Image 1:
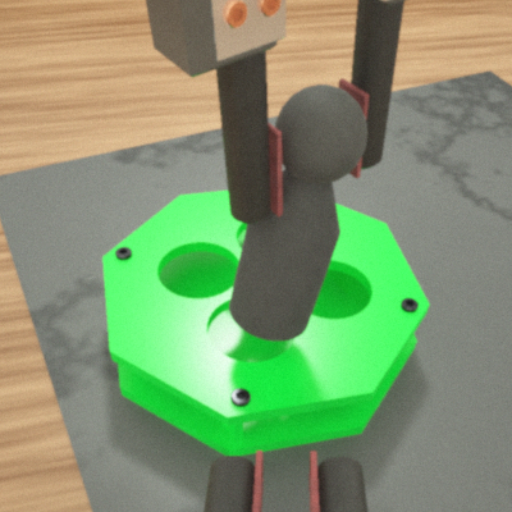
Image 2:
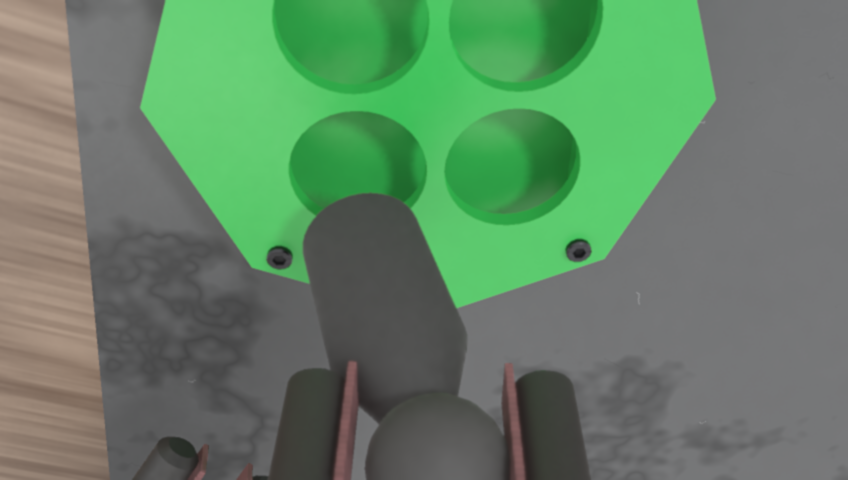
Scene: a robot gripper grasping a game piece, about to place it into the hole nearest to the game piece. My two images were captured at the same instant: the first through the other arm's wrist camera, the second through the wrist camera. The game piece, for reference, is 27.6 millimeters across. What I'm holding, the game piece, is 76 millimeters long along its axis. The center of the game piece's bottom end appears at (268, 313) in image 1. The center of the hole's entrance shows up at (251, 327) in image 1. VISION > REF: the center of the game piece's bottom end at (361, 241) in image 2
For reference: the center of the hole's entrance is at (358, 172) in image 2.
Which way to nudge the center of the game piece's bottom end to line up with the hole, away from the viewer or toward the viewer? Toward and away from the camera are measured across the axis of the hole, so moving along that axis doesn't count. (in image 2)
toward
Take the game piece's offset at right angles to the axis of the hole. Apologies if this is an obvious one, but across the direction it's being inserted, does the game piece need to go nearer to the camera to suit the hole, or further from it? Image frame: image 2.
nearer
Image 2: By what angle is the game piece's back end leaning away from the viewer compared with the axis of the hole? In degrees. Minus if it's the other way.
1
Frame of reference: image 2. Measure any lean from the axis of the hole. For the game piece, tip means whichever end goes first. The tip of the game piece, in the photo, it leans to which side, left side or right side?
left
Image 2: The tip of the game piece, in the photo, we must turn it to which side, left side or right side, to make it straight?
right
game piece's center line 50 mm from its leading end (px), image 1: (307, 181)
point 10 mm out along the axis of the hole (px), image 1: (252, 308)
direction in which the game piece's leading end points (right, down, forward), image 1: [-0.23, 0.69, 0.68]
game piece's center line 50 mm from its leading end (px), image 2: (417, 406)
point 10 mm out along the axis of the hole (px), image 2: (357, 196)
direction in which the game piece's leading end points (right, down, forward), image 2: [-0.26, -0.60, 0.76]
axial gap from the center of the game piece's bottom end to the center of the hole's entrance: 15.0 mm
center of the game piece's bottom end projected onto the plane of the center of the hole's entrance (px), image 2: (362, 204)
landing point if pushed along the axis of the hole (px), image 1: (267, 342)
